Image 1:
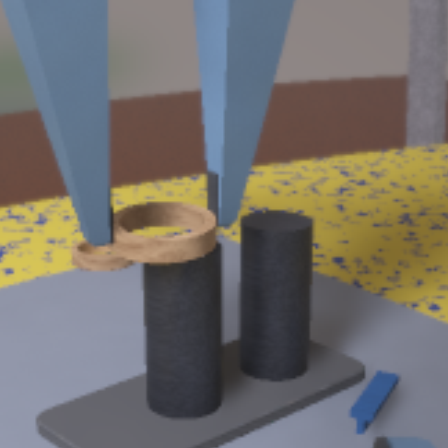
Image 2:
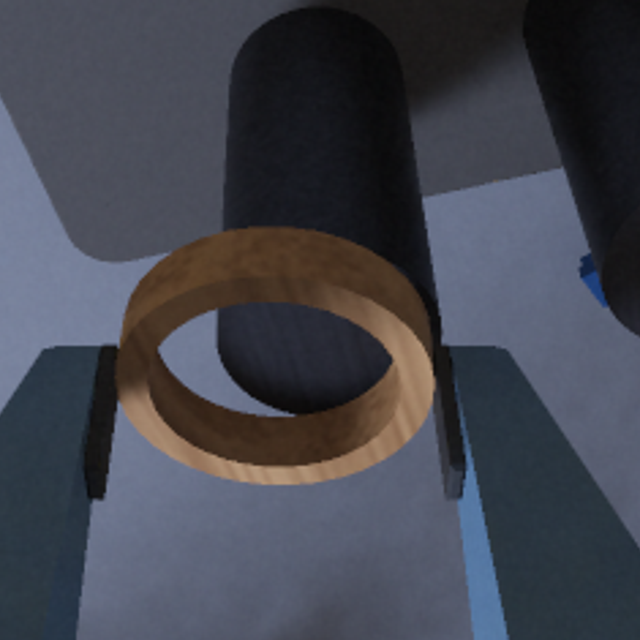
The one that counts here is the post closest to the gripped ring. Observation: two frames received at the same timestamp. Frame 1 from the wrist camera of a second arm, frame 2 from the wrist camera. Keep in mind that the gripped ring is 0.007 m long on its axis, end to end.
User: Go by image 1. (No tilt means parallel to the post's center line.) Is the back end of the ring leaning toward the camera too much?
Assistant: Yes
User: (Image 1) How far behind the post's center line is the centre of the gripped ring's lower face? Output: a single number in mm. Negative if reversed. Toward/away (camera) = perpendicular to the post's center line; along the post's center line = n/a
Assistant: -1
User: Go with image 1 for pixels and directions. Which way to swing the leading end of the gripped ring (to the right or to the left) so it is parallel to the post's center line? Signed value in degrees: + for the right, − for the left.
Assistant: 0
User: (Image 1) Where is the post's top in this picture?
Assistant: (181, 246)
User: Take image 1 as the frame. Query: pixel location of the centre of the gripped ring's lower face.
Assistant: (162, 242)
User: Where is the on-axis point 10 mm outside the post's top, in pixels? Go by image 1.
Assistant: (180, 215)
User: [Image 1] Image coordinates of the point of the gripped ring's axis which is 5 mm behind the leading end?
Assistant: (162, 227)
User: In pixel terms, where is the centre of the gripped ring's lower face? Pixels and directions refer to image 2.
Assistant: (276, 339)
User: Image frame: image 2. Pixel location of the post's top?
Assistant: (328, 339)
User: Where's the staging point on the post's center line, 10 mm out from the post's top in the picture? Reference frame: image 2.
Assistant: (332, 403)
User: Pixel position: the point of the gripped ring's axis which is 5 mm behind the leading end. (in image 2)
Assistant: (274, 373)
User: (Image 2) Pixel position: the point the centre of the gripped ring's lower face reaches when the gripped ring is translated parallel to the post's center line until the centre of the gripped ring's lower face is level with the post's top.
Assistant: (276, 329)
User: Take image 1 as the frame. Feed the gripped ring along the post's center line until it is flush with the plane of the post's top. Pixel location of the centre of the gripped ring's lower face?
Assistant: (162, 247)
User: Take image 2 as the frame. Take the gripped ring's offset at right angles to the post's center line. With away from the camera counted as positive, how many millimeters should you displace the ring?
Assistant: 2 mm
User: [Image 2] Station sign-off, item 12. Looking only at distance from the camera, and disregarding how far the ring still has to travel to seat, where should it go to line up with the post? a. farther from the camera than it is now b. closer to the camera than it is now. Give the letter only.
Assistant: a
